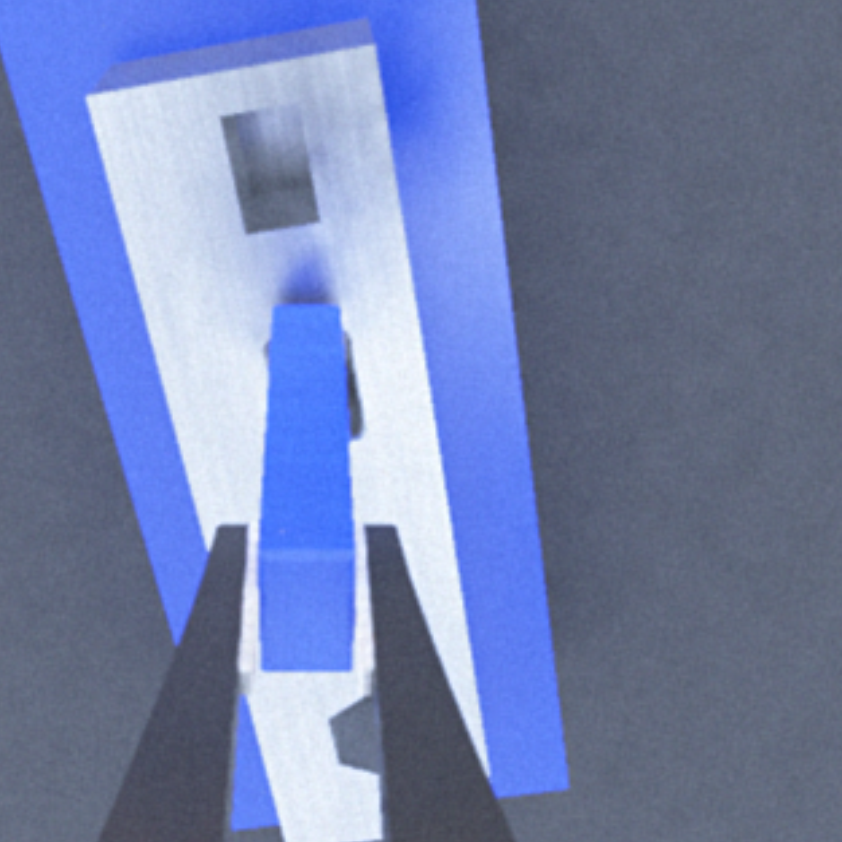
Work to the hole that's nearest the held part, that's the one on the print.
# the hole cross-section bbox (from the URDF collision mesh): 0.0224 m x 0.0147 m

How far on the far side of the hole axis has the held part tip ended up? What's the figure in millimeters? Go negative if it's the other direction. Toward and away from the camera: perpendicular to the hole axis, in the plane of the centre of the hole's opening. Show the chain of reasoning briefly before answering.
Tip at (306, 353), hole at (316, 390)
Gap along the axis ≈ 2.4 mm
Pushed straight in, it lands at (306, 346)
Its miss has a component of 43.6 px to the near side
Scale that way ≈ 4.91 px/mm
Offset = 43.6 / 4.91 = 8.9 mm
Answer: -8.9
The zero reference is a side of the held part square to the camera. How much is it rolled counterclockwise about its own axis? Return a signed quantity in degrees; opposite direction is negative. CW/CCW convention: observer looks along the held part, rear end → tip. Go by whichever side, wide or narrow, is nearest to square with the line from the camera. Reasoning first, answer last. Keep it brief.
Across its tip, its midline runs from (277, 353) to (336, 353)
Square to the camera, that would run from (277, 353) to (336, 353)
So it's rolled about 0°
Answer: 0
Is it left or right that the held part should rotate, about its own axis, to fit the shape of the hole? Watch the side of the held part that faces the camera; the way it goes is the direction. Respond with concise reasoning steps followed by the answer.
Across its tip, its midline runs from (277, 353) to (336, 353)
Matched to the hole, that would run from (277, 357) to (335, 348)
So it's rolled about 10° right
Answer: Left
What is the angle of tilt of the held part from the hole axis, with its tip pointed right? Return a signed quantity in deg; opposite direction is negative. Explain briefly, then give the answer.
Tip at (306, 353)
50 mm back along its center line: (306, 540)
If it were straight, that would be at (303, 528)
The difference has a component of 3.2 px right
At about 7.46 px/mm, that's 3.2 / 7.46 = 0.4 mm
Its rear end leans asin(0.4 / 50) = 0° that way
Answer: 0
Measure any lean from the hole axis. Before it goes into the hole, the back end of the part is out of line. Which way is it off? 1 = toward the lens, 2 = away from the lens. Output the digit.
2
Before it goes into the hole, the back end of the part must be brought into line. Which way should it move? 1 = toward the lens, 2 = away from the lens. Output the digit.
1
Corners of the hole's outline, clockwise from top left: (264, 342), (345, 329), (365, 436), (287, 448)
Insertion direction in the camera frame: [0.01, -0.40, 0.92]
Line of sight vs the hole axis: 30 deg
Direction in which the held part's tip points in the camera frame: [0.00, -0.44, 0.90]
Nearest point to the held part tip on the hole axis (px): (316, 397)
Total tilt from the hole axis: 2 deg
